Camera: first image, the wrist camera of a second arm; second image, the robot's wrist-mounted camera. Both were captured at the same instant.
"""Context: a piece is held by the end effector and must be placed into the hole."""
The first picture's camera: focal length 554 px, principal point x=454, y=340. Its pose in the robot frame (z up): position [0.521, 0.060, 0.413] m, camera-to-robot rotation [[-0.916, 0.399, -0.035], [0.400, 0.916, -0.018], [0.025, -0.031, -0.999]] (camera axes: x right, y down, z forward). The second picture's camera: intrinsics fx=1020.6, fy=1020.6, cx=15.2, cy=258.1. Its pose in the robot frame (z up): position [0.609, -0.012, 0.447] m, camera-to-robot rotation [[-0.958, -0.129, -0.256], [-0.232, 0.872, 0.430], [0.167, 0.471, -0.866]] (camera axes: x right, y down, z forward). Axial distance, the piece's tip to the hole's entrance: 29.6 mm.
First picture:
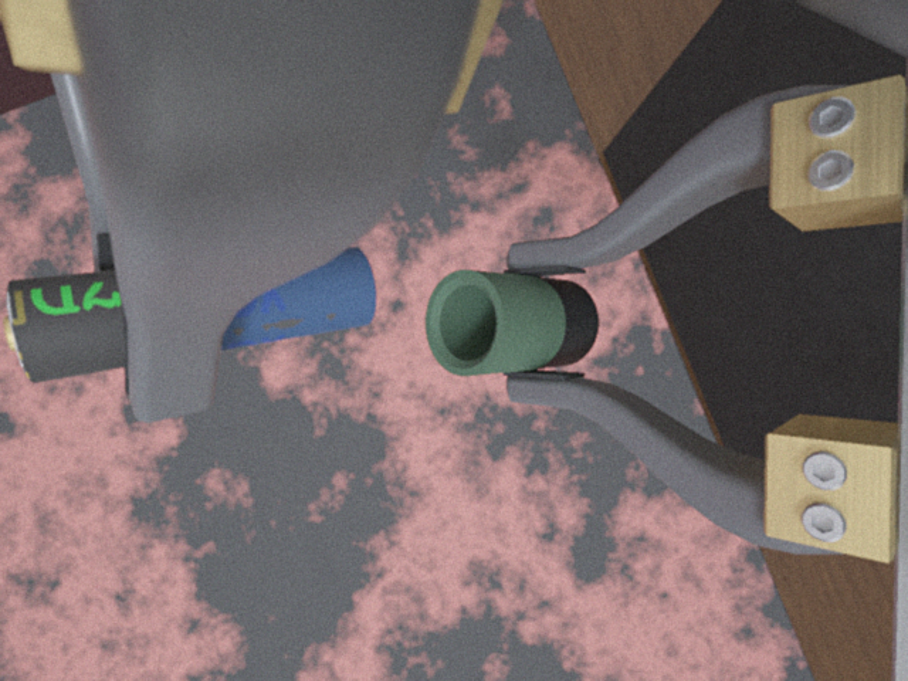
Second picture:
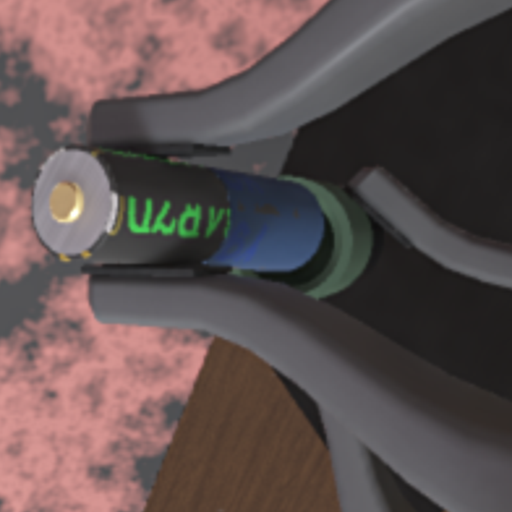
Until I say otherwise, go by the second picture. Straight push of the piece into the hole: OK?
Not yet. Tilt the piece's tail end 18 degrees to the right and 4 degrees toward the bottom of the picture, pivoting on its tip. Shift the piece 6 mm to the left and 3 mm toward the bottom of the picture. Then slide it straight in.
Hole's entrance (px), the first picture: x=461, y=323
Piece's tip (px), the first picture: x=361, y=286
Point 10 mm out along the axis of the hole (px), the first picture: x=429, y=323
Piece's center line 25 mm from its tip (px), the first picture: x=215, y=306
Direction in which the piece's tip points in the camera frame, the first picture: [0.85, -0.18, 0.50]
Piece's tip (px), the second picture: x=283, y=225
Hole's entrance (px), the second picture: x=285, y=241
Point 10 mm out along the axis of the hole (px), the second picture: x=272, y=242
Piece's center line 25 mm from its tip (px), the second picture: x=189, y=215
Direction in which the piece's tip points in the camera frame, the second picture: [0.71, 0.03, 0.71]
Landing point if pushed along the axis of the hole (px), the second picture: x=320, y=224
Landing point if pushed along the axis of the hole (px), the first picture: x=470, y=292
